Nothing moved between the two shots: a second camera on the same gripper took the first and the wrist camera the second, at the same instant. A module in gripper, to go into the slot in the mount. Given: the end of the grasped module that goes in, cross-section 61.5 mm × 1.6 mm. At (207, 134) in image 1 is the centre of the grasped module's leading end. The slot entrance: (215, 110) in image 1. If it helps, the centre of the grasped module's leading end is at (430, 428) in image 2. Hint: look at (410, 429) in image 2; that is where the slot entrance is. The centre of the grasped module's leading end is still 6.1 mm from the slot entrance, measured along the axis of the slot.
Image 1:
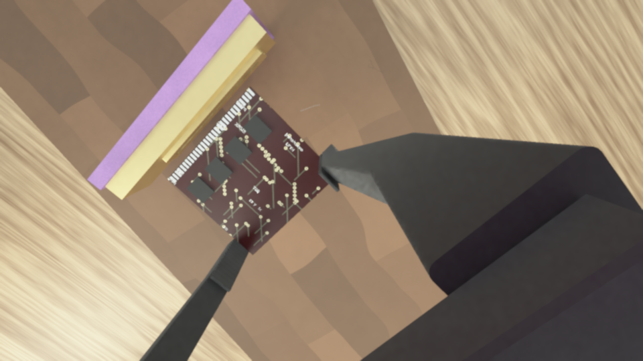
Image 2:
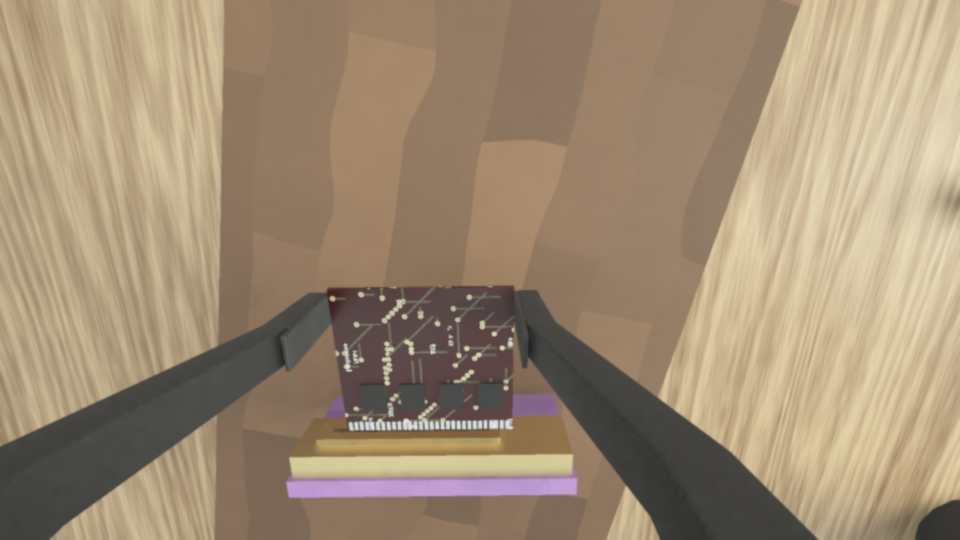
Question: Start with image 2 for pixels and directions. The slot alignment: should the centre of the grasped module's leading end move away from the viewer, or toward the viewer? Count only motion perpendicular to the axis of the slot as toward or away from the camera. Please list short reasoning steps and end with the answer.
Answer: Image 2: leading end at (430, 428), slot at (410, 429)
Image 1: leading end at (207, 134), slot at (215, 110)
Let g be the gap along the axis, d the offset away from image 2's camera, and s the offset to the right in image 2
s ≈ 7.7 mm
In image 2 it looks -0.7 mm out along the axis: 0.81 g + 0.58 d - 0.01 s = -0.7
In image 1 it looks 4.9 mm out along the axis: 0.98 g + 0.19 d + 0.09 s = 4.9
Solving: g = 6.2 mm, d = -9.7 mm
Answer: away
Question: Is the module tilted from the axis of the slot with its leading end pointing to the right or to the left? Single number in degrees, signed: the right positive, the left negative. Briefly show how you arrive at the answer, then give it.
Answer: Leading end at (430, 428)
50 mm back along its center line: (421, 306)
If it were straight, that would be at (423, 303)
The difference has a component of 1.7 px to the left
At about 2.99 px/mm, that's 1.7 / 2.99 = 0.6 mm
Its back end leans asin(0.6 / 50) = 1° that way, so its leading end points to the right
Answer: 1
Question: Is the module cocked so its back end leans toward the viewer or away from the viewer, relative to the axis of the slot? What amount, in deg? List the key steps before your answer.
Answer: If it were straight, the module would be seen about 54° from end-on
It's seen about 51° from end-on
Its back end leans 54 - 51 = 3° toward the viewer, so its leading end points away from the viewer
Answer: 3° toward
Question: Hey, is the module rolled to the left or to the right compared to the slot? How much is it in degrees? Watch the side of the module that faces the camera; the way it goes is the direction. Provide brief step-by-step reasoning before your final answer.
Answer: Across its leading end, its midline runs from (351, 429) to (509, 427)
Matched to the slot, that would run from (351, 429) to (509, 427)
So it's rolled about 0°
Answer: 0°
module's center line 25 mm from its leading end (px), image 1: (246, 171)
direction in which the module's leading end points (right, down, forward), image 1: [-0.70, -0.70, -0.16]
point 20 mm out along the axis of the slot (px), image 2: (406, 384)
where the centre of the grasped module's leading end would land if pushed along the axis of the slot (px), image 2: (431, 442)
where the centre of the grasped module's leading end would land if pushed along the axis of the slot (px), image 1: (197, 125)
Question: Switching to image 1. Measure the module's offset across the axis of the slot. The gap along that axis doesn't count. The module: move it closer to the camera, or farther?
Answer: Farther
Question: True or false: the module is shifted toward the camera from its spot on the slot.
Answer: True
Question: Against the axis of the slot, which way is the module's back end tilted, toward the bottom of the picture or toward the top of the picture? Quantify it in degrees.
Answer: 1° down
